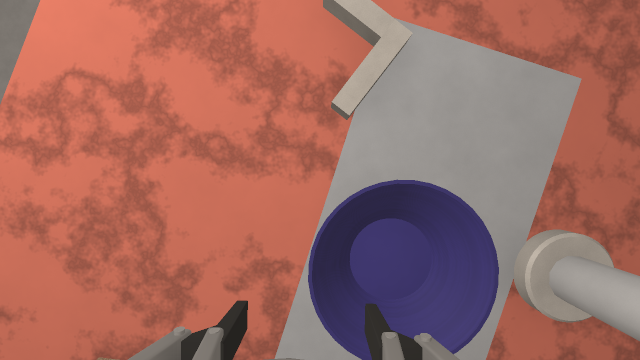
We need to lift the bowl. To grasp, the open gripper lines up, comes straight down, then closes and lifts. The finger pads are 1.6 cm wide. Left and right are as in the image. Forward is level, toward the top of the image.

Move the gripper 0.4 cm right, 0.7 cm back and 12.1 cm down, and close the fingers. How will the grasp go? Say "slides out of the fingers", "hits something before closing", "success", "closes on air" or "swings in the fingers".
swings in the fingers

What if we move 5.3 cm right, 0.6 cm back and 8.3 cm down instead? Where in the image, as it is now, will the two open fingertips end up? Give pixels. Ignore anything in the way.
[336, 274] and [414, 276]

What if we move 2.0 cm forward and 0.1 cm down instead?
[247, 277] and [363, 280]

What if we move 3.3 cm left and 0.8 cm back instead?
[189, 329] and [305, 332]

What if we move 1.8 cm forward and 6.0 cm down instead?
[267, 252] and [353, 254]

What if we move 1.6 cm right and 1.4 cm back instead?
[277, 339] and [394, 342]

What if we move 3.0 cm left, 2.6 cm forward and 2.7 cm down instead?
[210, 255] and [311, 258]

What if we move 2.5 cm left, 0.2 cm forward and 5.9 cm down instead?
[233, 275] and [319, 277]
